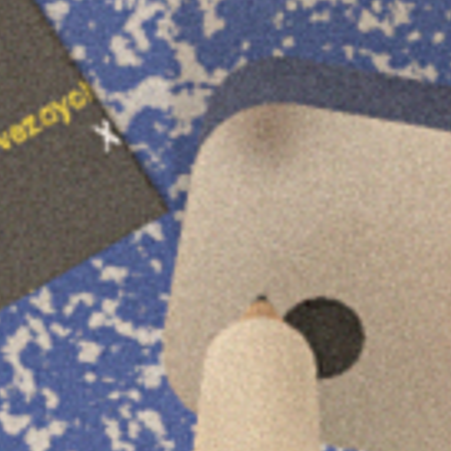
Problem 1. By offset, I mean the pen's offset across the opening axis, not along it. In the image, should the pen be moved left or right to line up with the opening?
Right
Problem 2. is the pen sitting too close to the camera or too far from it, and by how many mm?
too close to the camera, 16.7 mm
